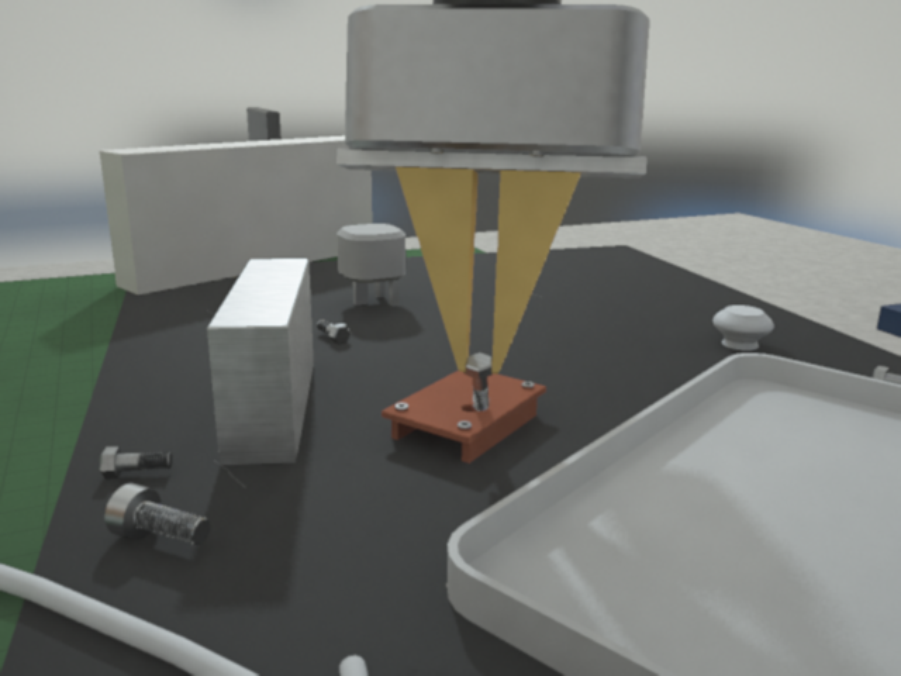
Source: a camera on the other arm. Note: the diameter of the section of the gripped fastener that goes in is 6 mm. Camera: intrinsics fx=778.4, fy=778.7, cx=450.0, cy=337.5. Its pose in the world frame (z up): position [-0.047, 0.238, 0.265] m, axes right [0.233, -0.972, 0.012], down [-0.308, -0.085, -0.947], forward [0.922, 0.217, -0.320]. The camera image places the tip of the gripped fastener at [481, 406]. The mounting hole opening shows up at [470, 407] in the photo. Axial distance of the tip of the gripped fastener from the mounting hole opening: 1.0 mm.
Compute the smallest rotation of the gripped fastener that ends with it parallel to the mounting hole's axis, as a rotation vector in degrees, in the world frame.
[0, 18, 0]
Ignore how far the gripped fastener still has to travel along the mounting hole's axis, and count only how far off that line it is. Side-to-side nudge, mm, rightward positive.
-4 mm
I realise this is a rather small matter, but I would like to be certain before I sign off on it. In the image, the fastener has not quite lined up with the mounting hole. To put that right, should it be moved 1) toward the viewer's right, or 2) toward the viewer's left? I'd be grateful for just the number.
2
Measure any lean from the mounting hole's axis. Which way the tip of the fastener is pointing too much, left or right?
It points too much to the right.
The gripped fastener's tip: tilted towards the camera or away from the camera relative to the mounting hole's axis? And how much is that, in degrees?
Away, 18 degrees
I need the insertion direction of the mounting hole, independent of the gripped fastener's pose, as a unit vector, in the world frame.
[0.00, 0.00, -1.00]
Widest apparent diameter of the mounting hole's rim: 17 px
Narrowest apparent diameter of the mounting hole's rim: 7 px
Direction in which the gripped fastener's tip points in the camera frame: [0.06, 0.81, 0.59]
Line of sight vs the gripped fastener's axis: 49 degrees
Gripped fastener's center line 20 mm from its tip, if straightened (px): [482, 356]
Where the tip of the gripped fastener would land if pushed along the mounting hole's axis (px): [481, 408]
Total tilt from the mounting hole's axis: 18 degrees
